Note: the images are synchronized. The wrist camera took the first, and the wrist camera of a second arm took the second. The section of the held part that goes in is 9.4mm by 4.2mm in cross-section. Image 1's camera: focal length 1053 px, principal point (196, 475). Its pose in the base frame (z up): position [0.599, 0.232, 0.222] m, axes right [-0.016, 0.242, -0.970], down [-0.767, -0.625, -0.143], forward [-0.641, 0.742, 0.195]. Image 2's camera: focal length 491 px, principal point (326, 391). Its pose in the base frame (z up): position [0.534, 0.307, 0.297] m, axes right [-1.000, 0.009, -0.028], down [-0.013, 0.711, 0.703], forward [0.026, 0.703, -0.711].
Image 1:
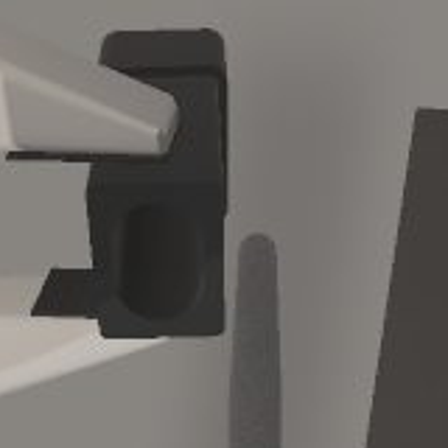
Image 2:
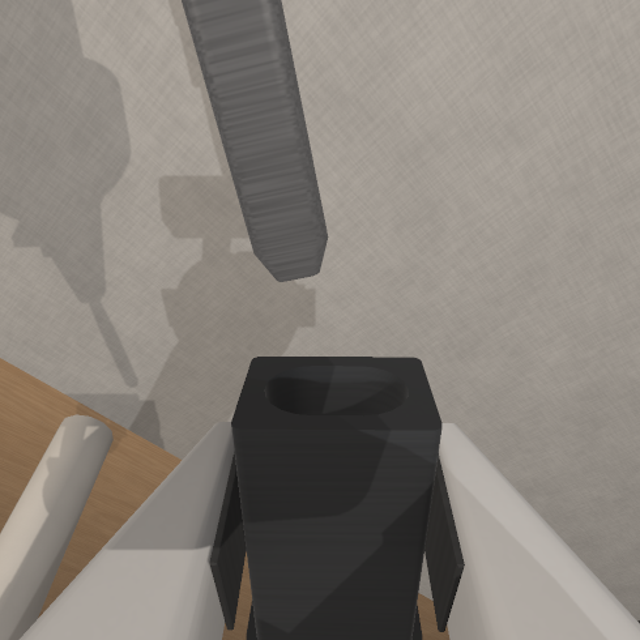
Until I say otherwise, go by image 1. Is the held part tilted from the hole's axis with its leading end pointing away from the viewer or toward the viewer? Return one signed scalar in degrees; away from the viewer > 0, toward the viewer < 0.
11.3

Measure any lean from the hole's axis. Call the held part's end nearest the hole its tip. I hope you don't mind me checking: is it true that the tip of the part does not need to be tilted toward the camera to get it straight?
No
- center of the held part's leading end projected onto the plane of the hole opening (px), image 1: (253, 225)
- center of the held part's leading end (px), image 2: (298, 275)
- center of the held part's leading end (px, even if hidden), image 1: (257, 263)
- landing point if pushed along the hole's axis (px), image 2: (300, 344)
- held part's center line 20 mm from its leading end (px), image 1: (256, 324)

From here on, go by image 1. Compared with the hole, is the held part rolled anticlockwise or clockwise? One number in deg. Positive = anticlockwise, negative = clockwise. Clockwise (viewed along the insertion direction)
0.7

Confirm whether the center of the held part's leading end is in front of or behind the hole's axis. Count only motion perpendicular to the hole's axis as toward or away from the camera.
in front
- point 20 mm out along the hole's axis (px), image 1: (154, 351)
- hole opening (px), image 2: (336, 388)
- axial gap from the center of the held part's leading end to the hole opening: 9.6 mm
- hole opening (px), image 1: (158, 264)
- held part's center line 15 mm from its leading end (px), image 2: (267, 147)
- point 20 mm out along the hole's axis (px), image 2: (338, 206)

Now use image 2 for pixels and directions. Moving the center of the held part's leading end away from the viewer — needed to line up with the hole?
no

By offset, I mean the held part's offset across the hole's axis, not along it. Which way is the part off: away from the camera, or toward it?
away
